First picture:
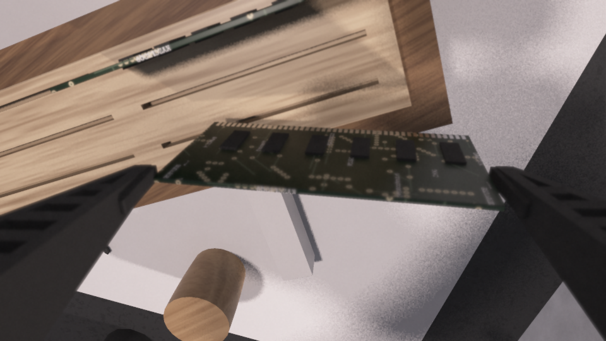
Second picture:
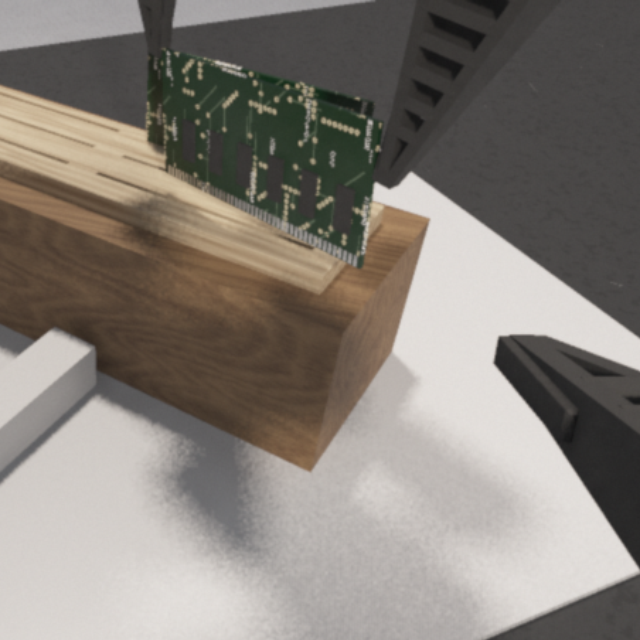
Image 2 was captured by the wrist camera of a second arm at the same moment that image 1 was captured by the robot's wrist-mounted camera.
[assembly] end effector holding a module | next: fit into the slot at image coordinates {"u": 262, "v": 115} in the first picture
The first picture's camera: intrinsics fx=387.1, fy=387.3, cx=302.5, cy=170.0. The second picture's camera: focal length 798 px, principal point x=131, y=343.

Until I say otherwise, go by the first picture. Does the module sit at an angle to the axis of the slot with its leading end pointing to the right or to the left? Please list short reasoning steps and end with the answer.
Leading end at x=334, y=130
30 mm back along its center line: x=323, y=166
If it were straight, that would be at x=331, y=165
The difference has a component of 7.2 px to the left
At about 3.35 px/mm, that's 7.2 / 3.35 = 2.1 mm
Its back end leans asin(2.1 / 30) = 4° that way, so its leading end points to the right
=> Right
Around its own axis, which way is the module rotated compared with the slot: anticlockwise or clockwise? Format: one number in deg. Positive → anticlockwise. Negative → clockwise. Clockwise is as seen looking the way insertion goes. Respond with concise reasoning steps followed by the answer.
Across its leading end, its midline runs from x=220, y=123 to x=461, y=137
Matched to the slot, that would run from x=229, y=156 to x=461, y=98
So it's rolled about 18° clockwise
=> -18
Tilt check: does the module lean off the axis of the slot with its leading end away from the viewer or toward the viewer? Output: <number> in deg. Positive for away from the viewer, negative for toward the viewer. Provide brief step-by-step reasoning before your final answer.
If it were straight, the module would be seen about 20° from end-on
It's seen about 22° from end-on
Its back end leans 22 - 20 = 2° away from the viewer, so its leading end points toward the viewer
=> -2
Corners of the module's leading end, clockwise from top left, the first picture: x=220, y=121, x=461, y=134, x=460, y=139, x=221, y=125
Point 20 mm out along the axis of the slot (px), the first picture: x=251, y=133
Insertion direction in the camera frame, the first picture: [0.10, -0.44, 0.89]
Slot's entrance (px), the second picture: x=197, y=208
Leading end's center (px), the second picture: x=253, y=215
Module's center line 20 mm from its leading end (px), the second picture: x=255, y=160
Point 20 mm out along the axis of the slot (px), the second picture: x=201, y=159
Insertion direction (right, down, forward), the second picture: [-0.01, 0.76, 0.65]
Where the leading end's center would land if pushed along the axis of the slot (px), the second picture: x=249, y=243
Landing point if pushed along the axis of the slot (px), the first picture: x=335, y=120
